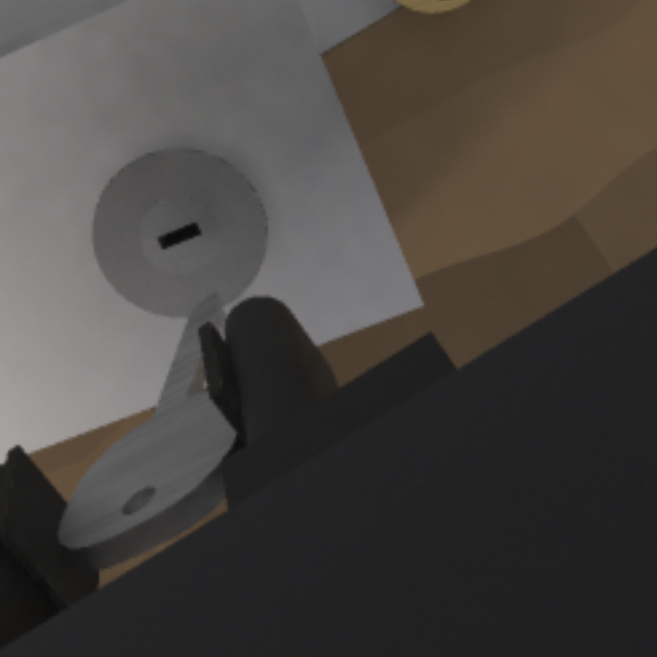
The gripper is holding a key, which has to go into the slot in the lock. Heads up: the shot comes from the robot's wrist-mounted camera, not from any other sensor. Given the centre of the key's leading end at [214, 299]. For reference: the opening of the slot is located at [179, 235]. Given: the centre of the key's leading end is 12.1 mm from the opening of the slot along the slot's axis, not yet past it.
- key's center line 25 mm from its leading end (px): [187, 384]
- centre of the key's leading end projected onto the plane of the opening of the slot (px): [215, 270]
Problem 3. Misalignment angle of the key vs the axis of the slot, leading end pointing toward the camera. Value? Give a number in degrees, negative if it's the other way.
3
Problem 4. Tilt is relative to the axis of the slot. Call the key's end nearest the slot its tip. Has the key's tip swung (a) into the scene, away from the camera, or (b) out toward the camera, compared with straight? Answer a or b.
b
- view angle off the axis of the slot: 18°
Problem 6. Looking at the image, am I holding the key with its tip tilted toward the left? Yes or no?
No
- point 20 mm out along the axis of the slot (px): [173, 282]
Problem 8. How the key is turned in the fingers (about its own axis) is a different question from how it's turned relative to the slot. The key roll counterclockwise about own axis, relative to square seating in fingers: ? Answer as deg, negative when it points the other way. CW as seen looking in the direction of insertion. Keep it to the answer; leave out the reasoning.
0
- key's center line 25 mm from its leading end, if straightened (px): [213, 376]
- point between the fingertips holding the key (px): [147, 437]
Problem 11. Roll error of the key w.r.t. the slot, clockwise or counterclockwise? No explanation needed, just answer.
counterclockwise
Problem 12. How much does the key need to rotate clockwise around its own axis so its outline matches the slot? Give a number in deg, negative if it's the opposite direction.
11
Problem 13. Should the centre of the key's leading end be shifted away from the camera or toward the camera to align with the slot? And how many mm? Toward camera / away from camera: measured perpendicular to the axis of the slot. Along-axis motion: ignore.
toward, 5.1 mm
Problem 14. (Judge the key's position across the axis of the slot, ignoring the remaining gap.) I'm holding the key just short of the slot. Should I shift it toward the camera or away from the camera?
I should shift it toward the camera.
